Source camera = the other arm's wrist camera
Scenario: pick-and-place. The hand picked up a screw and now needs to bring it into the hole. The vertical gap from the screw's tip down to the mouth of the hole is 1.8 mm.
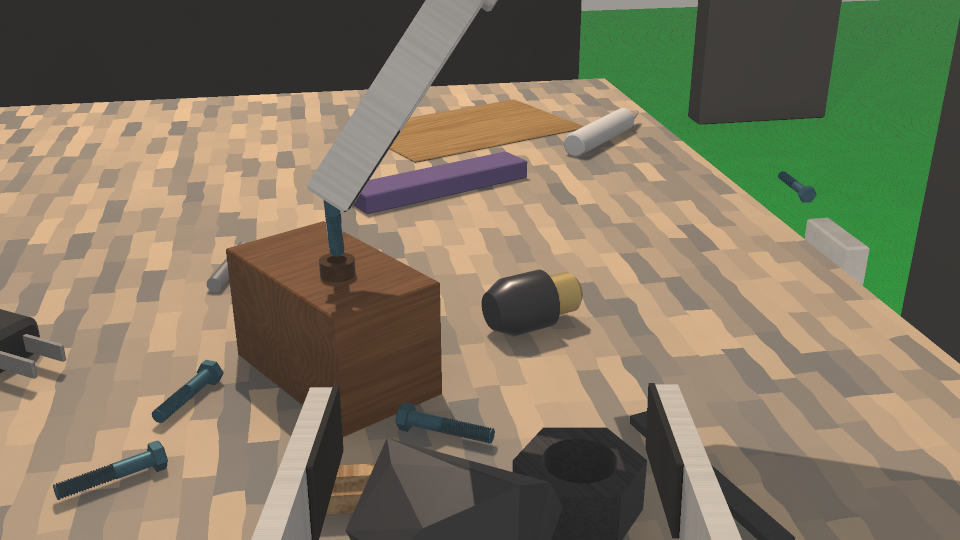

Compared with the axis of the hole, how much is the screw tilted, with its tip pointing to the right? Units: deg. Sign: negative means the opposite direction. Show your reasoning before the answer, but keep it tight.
Tip at (337, 251)
10 mm back along its center line: (334, 228)
If it were straight, that would be at (335, 223)
The difference has a component of 1.1 px to the left
At about 3.17 px/mm, that's 1.1 / 3.17 = 0.3 mm
Its back end leans asin(0.3 / 10) = 2° that way, so its tip points to the right
=> 2

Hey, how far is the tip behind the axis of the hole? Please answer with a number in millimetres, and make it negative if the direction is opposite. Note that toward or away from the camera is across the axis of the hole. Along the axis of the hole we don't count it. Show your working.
Tip at (337, 251), hole at (336, 259)
Gap along the axis ≈ 1.8 mm
Pushed straight in, it lands at (337, 257)
Its miss has a component of 2.4 px away from the viewer
Scale that way ≈ 1.24 px/mm
Offset = 2.4 / 1.24 = 1.9 mm
=> 1.9

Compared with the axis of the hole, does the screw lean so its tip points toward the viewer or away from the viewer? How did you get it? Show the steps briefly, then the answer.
If it were straight, the screw would be seen about 67° from end-on
It's seen about 49° from end-on
Its back end leans 67 - 49 = 18° toward the viewer, so its tip points away from the viewer
=> away

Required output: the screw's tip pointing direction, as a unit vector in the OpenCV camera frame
[-0.01, 0.74, 0.68]

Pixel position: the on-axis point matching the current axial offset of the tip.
(336, 254)

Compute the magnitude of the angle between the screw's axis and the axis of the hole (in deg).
18 degrees
